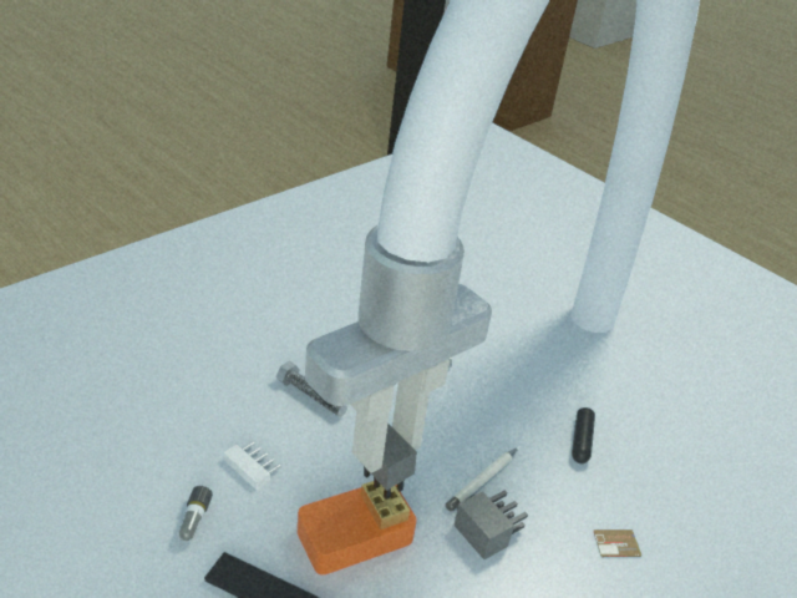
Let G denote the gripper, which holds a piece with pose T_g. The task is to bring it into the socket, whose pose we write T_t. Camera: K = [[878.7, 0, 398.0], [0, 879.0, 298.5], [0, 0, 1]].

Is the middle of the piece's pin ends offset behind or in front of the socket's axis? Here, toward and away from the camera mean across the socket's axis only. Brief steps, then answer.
Tip at [383, 482], socket at [385, 496]
Gap along the axis ≈ 10.6 mm
Pushed straight in, it lands at [381, 492]
Its miss has a component of 4.0 px away from the viewer
Scale that way ≈ 1.06 px/mm
Offset = 4.0 / 1.06 = 3.8 mm
Final answer: Behind
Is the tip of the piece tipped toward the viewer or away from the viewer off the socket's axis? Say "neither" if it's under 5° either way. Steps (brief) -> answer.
If it were straight, the piece would be seen about 41° from end-on
It's seen about 38° from end-on
Its back end leans 41 - 38 = 3° toward the viewer, so its tip points away from the viewer
Final answer: neither
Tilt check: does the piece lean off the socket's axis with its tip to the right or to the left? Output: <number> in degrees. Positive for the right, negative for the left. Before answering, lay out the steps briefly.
Tip at [383, 482]
30 mm back along its center line: [385, 455]
If it were straight, that would be at [387, 454]
The difference has a component of 1.7 px to the left
At about 1.42 px/mm, that's 1.7 / 1.42 = 1.2 mm
Its back end leans asin(1.2 / 30) = 2° that way, so its tip points to the right
Final answer: +2
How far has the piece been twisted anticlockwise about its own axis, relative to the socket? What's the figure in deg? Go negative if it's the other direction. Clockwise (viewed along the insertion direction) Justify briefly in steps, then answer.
Across its tip, its midline runs from [374, 487] to [391, 477]
Matched to the socket, that would run from [373, 485] to [392, 479]
So it's rolled about 12° anticlockwise
Final answer: +12
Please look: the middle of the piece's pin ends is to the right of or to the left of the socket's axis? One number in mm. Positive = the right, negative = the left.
-3.1
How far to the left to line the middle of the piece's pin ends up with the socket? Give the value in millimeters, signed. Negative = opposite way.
-3.1
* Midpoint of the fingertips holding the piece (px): [386, 451]
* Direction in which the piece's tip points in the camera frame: [-0.06, 0.77, 0.64]
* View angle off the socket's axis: 40°
